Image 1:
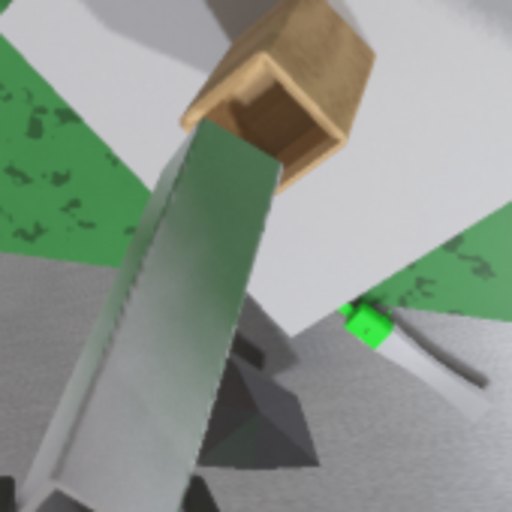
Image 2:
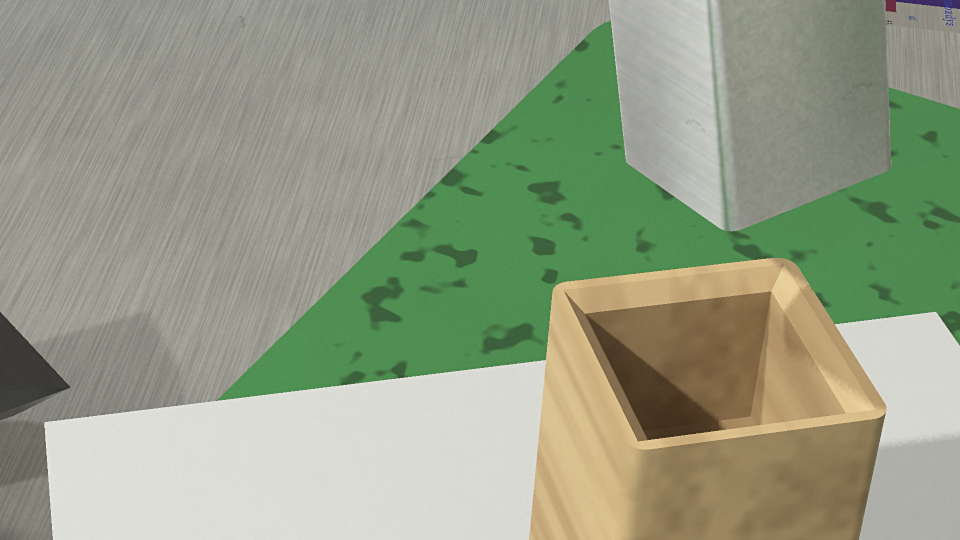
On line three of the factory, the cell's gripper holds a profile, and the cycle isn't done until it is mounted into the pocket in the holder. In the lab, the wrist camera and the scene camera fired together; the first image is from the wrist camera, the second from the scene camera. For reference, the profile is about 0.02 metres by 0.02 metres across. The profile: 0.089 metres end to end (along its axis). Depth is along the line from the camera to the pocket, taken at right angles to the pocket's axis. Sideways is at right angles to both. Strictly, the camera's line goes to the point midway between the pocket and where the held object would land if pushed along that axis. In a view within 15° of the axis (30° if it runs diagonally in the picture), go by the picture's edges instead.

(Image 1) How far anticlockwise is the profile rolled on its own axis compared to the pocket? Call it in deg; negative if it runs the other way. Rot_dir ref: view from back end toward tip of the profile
+13
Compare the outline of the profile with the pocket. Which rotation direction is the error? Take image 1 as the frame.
Counterclockwise
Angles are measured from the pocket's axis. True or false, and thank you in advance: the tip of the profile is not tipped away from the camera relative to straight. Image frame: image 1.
True
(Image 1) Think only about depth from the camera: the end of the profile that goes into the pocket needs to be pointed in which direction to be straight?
Away from the camera
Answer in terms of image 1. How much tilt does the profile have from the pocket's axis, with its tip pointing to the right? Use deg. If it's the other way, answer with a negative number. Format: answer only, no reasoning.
-6
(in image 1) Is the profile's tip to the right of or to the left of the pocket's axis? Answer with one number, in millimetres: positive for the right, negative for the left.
-3.6
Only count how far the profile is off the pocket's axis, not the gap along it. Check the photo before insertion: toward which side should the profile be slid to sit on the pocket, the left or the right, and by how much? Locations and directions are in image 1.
The right, 3.6 mm
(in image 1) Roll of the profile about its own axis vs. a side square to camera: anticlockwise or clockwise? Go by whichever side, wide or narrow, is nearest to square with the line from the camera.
clockwise
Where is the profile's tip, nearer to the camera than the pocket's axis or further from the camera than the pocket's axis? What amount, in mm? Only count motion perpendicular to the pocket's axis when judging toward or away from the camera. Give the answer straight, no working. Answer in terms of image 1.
further, 1.6 mm
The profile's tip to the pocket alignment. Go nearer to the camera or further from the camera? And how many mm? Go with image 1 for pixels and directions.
nearer, 1.6 mm
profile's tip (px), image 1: [220, 170]
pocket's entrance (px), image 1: [260, 131]
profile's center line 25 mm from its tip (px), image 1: [191, 249]
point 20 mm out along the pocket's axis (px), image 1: [240, 170]
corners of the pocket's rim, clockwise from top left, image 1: [194, 123], [262, 68], [329, 139], [258, 191]
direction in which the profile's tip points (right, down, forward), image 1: [0.34, -0.55, 0.76]
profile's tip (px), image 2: [756, 162]
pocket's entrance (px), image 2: [715, 348]
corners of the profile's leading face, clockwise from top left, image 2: [620, 158], [781, 97], [897, 166], [728, 234]
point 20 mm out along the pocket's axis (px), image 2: [738, 190]
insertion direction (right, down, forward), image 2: [-0.06, 0.81, 0.59]
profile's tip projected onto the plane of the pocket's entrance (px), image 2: [730, 329]
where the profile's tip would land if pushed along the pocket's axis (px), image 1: [243, 129]
